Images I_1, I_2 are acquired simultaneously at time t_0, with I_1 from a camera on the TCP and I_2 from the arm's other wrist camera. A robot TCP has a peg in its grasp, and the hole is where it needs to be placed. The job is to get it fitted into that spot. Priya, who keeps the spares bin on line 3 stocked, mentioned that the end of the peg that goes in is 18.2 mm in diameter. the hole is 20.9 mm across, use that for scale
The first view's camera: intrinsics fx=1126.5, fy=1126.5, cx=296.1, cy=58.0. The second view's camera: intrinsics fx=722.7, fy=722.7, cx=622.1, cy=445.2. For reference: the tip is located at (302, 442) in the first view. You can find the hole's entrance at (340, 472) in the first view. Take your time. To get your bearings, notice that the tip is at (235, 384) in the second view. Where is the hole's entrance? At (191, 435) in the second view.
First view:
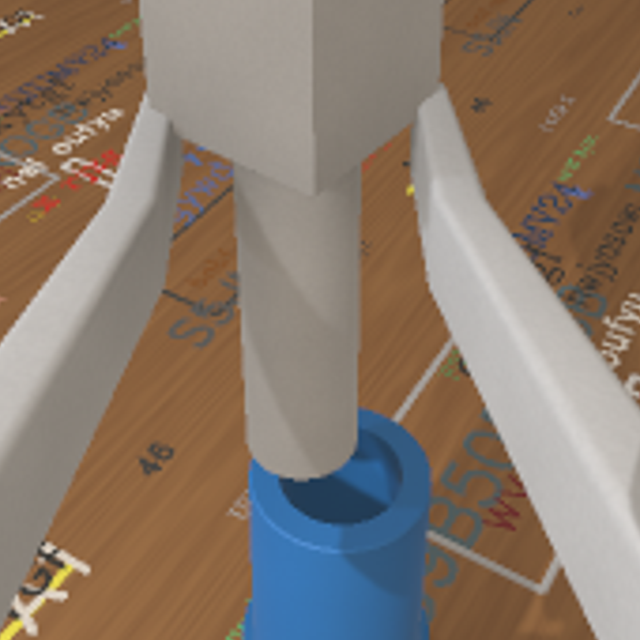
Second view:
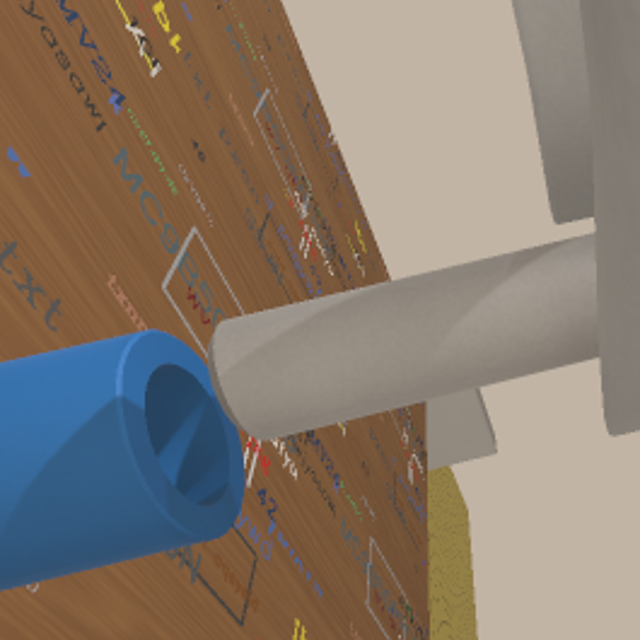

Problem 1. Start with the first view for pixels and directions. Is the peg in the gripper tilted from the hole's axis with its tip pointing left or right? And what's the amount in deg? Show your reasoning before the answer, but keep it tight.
Tip at (302, 442)
50 mm back along its center line: (297, 194)
If it were straight, that would be at (303, 194)
The difference has a component of 5.7 px left
At about 6.98 px/mm, that's 5.7 / 6.98 = 0.8 mm
Its back end leans asin(0.8 / 50) = 1° that way, so its tip points right
Answer: 1° right

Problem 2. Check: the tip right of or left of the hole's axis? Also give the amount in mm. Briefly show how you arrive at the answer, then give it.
Tip at (302, 442), hole at (340, 472)
Gap along the axis ≈ 6.7 mm
Pushed straight in, it lands at (302, 471)
Its miss has a component of 38.0 px left
Scale that way ≈ 5.97 px/mm
Offset = 38.0 / 5.97 = 6.4 mm
Answer: 6.4 mm left
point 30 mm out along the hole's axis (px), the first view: (343, 336)
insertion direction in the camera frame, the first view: [0.00, 0.88, 0.48]
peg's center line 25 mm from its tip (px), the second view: (403, 343)
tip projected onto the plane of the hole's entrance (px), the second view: (188, 394)

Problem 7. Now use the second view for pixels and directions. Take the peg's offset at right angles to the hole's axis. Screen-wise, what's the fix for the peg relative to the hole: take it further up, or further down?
Take it further down on the screen.

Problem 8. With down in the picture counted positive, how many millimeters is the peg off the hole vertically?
-5.6 mm
